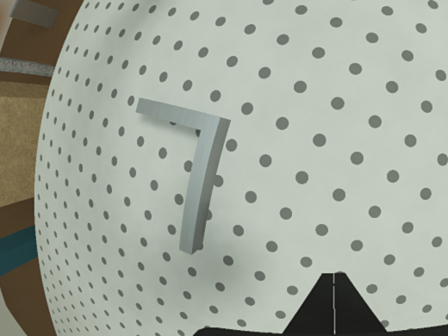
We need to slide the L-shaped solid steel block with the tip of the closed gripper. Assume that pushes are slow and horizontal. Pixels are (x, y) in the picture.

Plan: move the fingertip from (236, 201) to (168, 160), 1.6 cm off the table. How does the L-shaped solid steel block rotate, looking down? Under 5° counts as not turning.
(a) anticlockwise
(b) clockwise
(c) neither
b
